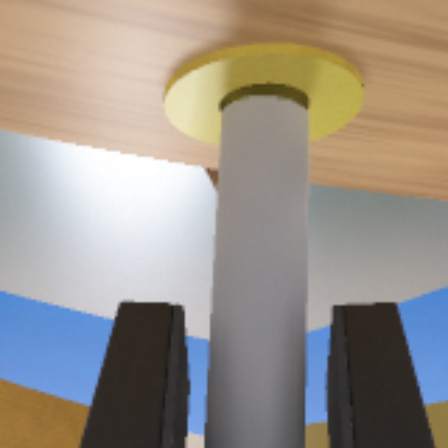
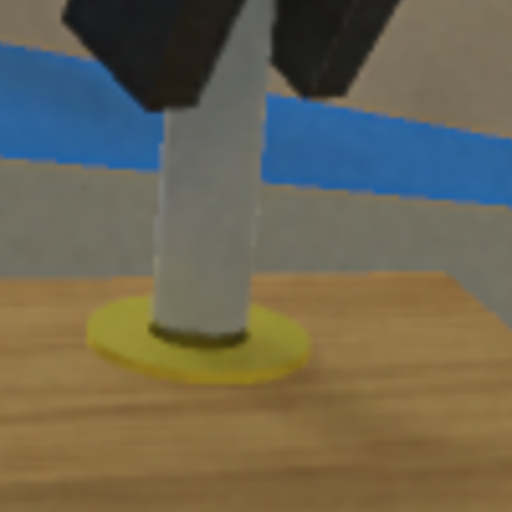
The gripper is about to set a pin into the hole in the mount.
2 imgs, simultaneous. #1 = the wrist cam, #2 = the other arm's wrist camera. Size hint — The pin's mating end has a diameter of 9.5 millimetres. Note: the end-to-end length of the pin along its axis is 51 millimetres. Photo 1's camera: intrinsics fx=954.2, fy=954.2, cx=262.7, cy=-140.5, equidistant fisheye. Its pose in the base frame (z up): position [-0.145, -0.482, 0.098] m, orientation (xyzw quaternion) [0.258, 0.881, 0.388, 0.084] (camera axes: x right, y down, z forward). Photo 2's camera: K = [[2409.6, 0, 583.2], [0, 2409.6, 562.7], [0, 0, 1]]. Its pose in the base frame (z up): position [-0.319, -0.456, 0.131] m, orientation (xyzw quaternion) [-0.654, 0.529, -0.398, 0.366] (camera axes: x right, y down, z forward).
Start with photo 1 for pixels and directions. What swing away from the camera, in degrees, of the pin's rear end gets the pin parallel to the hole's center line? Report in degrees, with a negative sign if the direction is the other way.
-4

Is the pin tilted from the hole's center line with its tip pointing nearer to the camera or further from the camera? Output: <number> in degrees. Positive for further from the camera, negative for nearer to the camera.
-4
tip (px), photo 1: x=265, y=110
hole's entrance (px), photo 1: x=264, y=105
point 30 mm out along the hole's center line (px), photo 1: x=281, y=376
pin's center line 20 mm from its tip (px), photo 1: x=259, y=290
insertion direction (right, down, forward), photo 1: [-0.05, -0.73, 0.68]
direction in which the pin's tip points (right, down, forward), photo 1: [0.03, -0.78, 0.63]
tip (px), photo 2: x=199, y=326
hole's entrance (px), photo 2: x=199, y=331
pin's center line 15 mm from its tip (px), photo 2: x=210, y=174
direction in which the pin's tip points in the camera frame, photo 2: [-0.12, 0.94, 0.31]
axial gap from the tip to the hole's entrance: 1 mm
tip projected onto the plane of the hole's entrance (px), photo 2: x=198, y=332
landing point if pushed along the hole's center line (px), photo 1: x=265, y=105

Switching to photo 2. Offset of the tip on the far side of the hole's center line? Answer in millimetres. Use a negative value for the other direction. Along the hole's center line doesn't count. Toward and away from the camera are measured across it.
0
